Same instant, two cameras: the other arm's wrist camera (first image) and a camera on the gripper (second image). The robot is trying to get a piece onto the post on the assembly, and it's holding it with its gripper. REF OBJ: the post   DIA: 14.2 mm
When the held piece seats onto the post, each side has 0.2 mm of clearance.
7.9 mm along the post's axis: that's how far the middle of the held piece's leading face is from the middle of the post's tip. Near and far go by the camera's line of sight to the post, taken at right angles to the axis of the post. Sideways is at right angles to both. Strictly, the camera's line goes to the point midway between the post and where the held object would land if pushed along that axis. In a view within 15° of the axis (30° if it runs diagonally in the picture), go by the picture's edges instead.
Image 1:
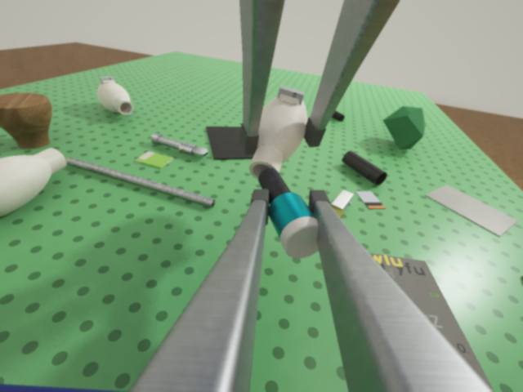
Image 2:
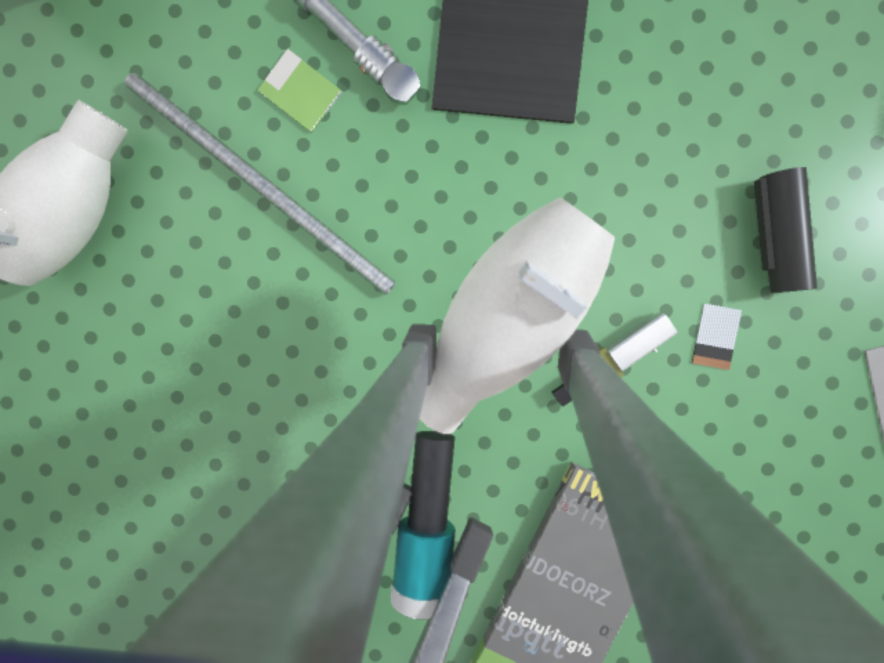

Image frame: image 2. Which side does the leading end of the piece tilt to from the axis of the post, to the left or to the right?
left

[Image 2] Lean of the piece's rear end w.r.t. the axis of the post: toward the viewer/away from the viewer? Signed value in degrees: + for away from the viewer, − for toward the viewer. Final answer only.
-22

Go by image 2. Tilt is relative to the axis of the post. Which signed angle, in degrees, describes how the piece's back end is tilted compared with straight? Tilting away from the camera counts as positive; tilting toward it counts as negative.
-22°
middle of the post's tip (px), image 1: (268, 178)
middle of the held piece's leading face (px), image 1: (263, 172)
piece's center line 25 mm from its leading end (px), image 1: (272, 147)
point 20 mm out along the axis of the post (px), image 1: (260, 163)
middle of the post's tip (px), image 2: (435, 435)
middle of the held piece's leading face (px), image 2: (432, 413)
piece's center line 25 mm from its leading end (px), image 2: (473, 361)
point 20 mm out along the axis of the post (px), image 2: (440, 379)
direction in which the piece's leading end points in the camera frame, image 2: [-0.56, 0.76, 0.34]
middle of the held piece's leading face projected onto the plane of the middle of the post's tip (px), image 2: (430, 435)
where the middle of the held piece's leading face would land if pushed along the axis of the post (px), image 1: (266, 178)
